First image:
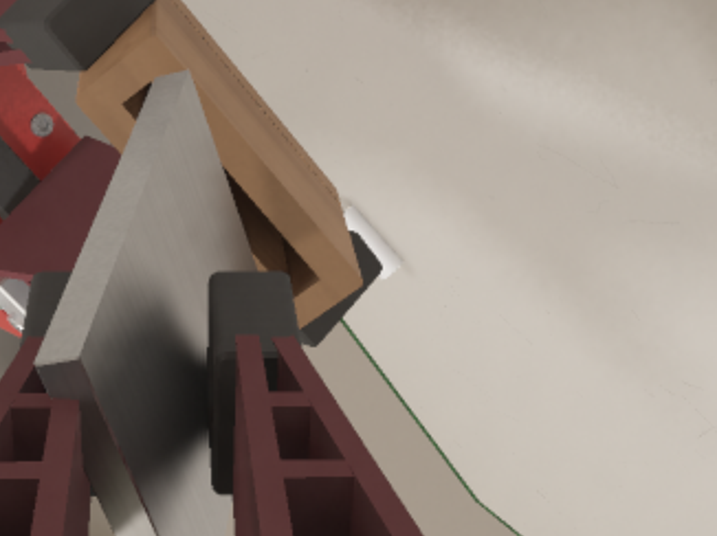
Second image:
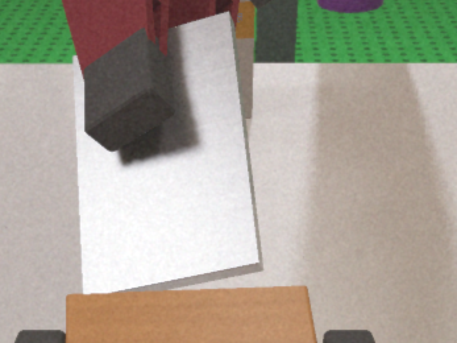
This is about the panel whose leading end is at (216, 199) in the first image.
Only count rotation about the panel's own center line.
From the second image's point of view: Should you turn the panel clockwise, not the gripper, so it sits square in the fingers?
no
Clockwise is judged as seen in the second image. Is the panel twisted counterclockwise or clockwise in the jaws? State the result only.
clockwise
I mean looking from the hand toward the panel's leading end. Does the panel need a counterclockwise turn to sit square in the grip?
no
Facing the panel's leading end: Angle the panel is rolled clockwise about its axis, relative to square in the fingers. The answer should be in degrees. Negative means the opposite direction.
+19
